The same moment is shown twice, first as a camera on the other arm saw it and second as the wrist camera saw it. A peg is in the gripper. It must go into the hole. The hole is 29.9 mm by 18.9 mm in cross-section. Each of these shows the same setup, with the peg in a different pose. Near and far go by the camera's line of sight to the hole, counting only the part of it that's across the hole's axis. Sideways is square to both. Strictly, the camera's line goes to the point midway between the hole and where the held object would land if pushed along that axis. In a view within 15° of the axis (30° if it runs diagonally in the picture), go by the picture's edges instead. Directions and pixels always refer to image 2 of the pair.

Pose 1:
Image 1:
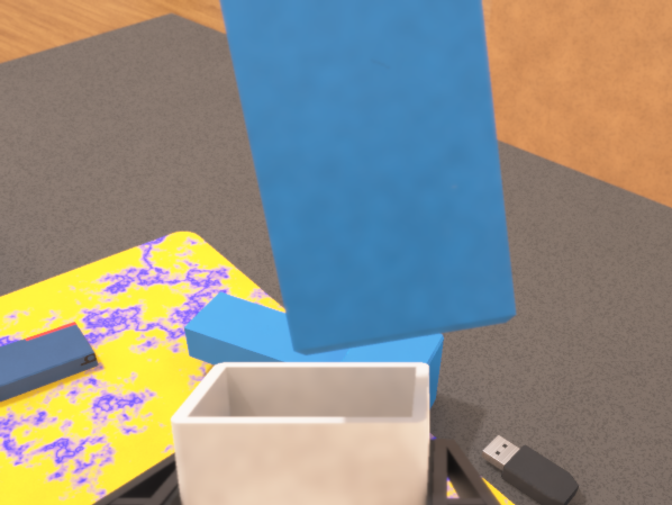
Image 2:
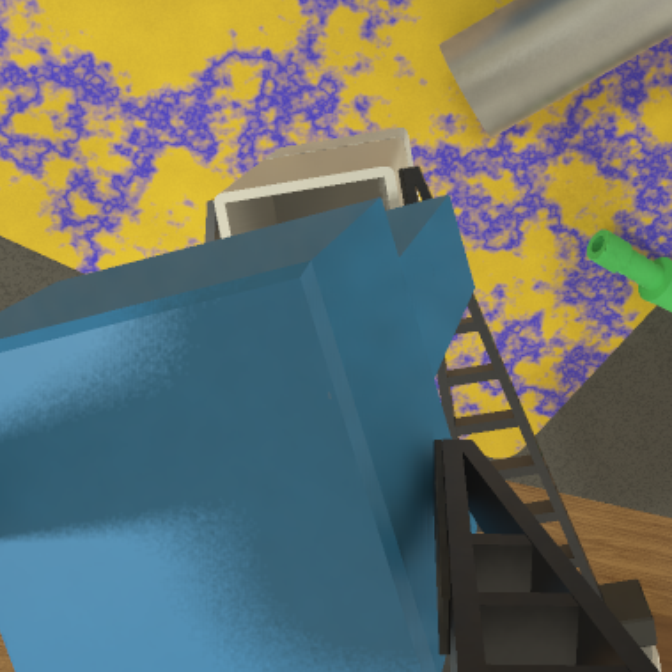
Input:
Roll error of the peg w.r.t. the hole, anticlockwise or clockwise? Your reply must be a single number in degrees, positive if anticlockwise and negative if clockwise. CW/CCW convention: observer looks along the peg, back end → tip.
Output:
6
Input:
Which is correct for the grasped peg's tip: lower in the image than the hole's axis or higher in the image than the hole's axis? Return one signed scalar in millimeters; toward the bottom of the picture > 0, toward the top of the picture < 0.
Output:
1.3
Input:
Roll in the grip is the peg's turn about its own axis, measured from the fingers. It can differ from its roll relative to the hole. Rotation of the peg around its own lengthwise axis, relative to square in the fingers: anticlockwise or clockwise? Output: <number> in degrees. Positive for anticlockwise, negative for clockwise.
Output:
17

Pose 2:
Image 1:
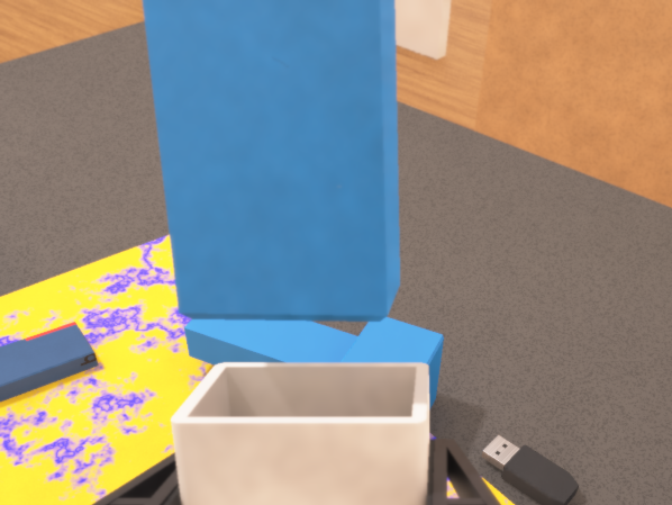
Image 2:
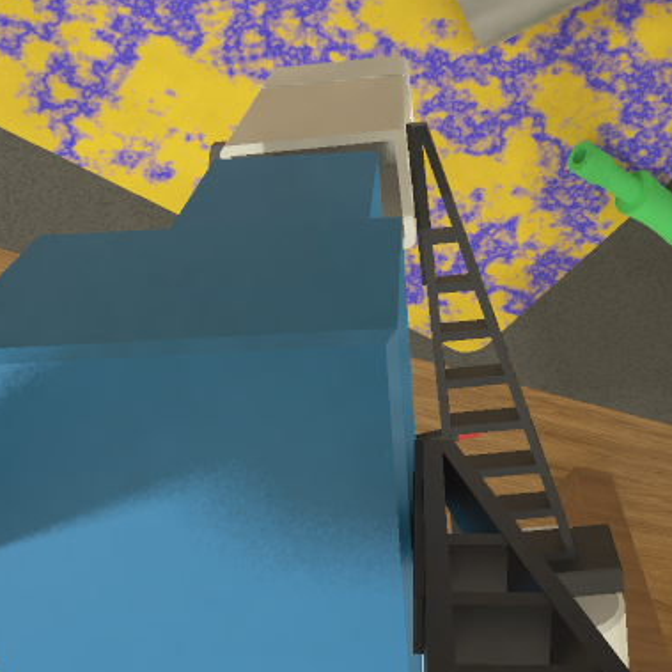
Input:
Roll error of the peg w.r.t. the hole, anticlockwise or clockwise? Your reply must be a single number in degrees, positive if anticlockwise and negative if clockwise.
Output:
-3
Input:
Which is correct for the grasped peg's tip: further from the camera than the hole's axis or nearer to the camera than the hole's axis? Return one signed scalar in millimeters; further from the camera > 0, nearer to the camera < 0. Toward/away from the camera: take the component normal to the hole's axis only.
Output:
-2.2
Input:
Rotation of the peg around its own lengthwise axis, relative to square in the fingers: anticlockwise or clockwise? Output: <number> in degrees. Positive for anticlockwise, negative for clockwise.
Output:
4

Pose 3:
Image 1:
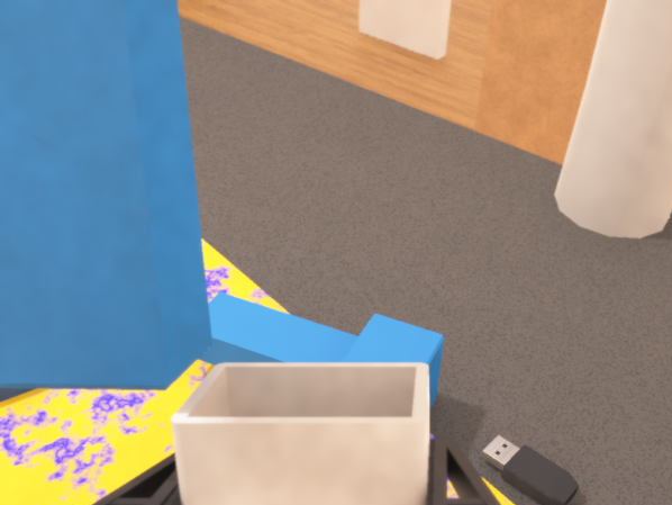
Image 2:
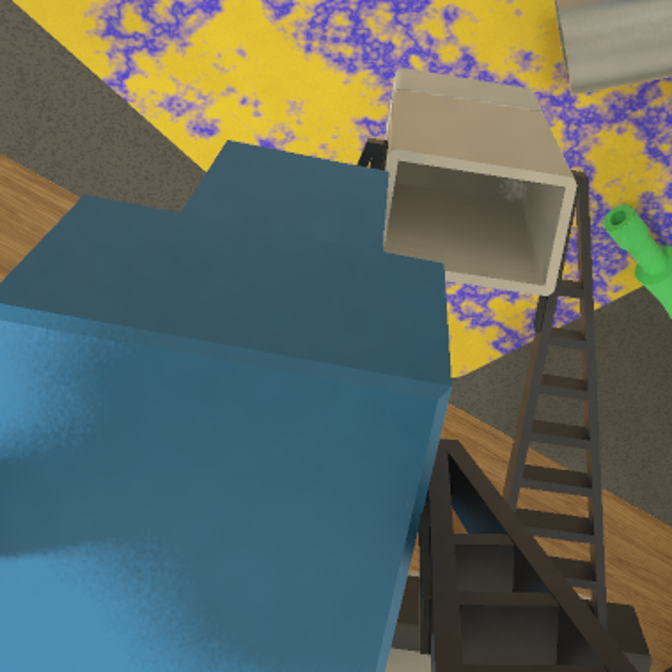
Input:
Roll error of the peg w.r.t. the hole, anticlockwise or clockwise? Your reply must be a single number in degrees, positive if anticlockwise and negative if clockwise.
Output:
-2
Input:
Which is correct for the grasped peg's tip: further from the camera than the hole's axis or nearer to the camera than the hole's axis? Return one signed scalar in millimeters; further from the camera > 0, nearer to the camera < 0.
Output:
-2.8
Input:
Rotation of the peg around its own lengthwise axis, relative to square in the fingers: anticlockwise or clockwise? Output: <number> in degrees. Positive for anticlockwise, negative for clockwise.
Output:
-10

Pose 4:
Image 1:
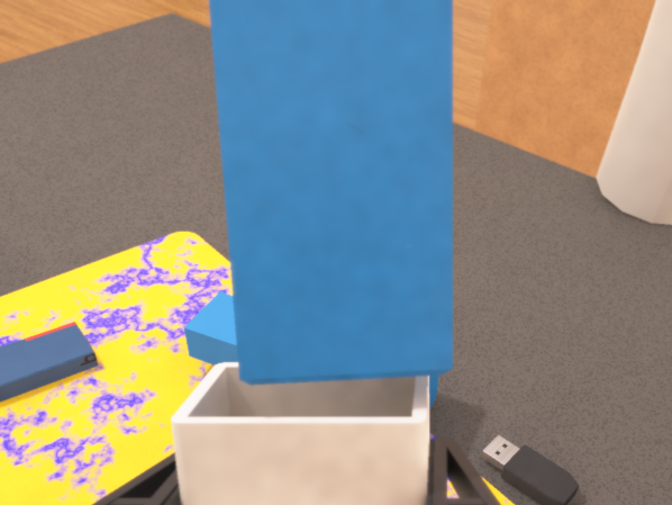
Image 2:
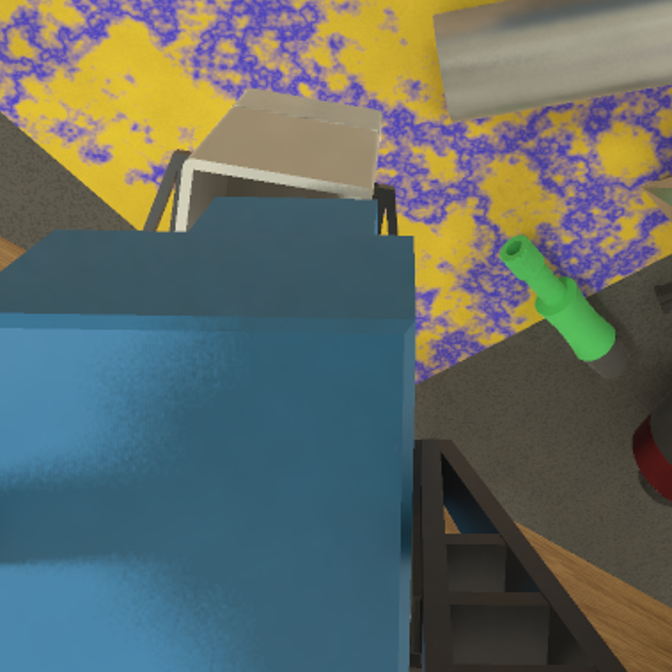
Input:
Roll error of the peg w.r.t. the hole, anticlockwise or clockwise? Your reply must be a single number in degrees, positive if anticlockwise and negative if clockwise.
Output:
9
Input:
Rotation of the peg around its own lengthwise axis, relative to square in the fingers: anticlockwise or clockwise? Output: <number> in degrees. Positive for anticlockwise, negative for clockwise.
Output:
0

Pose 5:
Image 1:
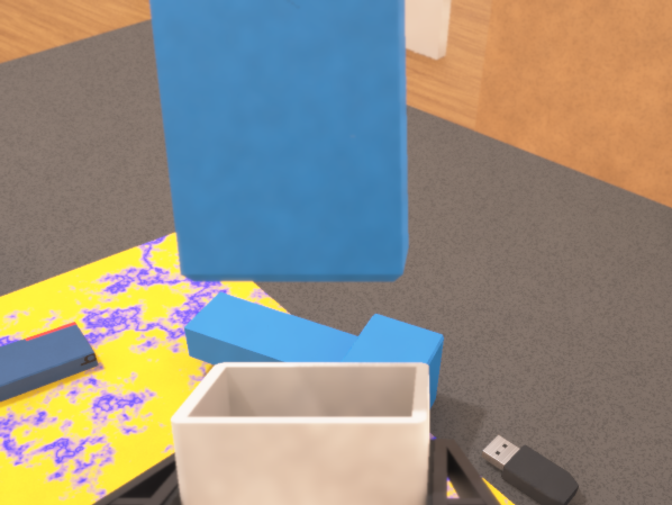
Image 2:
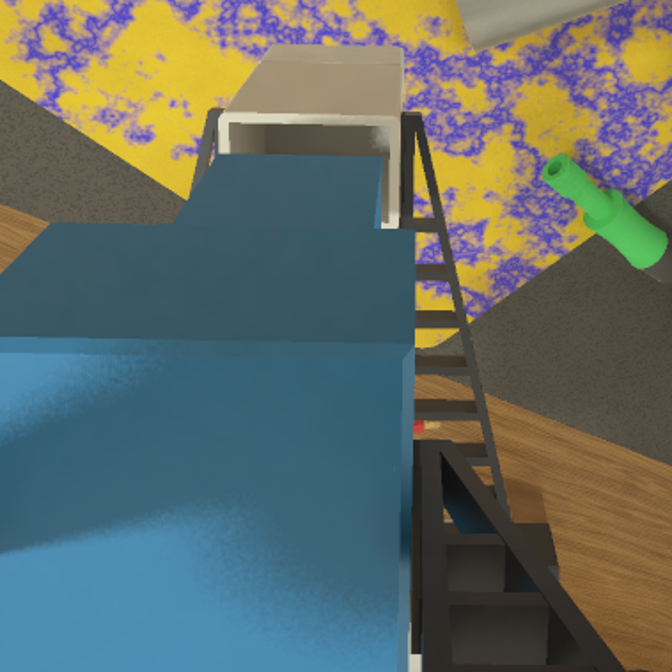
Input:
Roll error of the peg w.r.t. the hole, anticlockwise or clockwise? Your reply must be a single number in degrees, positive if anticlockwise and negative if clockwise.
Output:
0
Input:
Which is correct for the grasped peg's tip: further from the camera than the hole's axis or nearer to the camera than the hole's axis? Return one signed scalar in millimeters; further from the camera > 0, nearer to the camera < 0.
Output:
0.0
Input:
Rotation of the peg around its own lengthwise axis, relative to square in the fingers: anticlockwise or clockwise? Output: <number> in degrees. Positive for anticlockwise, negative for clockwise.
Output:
0
